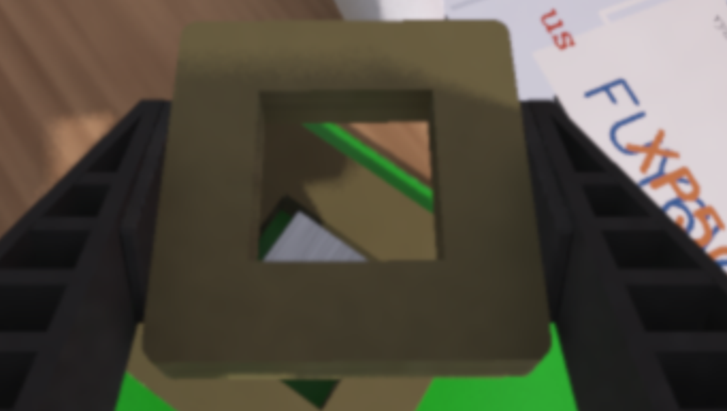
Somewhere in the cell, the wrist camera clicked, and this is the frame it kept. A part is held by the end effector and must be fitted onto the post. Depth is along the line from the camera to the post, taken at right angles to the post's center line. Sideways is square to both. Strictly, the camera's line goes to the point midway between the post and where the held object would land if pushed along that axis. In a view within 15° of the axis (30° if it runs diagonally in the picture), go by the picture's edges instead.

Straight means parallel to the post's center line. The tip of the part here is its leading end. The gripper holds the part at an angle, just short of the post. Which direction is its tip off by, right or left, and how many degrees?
Right, 10 degrees

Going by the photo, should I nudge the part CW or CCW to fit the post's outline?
Nudge it 34° CW.

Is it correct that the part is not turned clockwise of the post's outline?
Yes

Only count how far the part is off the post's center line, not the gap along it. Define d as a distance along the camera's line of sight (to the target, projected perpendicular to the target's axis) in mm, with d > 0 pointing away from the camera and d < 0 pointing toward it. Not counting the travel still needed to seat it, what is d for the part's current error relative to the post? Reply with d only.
11.4
